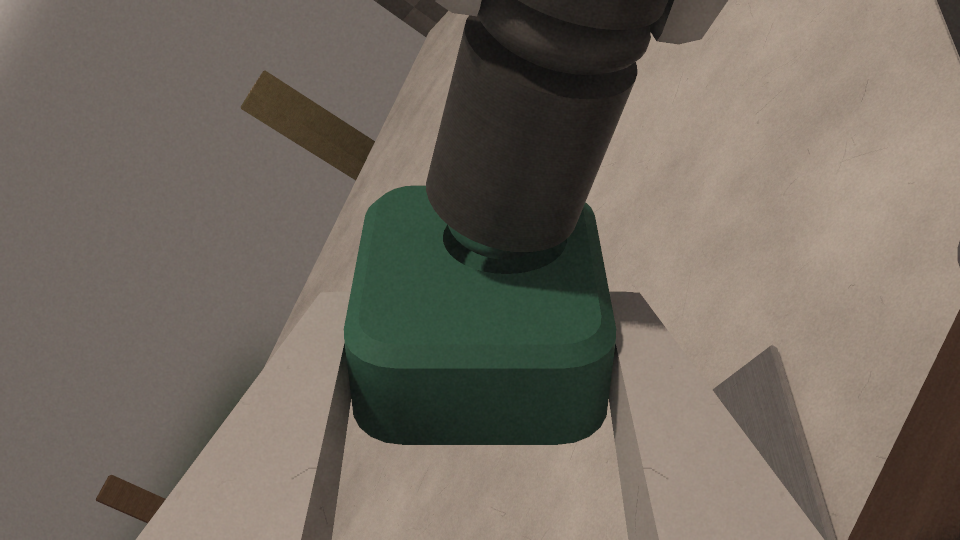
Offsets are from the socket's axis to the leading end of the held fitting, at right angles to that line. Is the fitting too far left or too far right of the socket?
left
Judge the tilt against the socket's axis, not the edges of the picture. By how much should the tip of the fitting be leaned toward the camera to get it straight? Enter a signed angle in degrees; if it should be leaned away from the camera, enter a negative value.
6.5°
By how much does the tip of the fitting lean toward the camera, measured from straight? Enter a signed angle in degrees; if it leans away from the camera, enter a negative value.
-6.5°
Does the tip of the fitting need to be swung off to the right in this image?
Yes.
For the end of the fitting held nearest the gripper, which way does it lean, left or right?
right
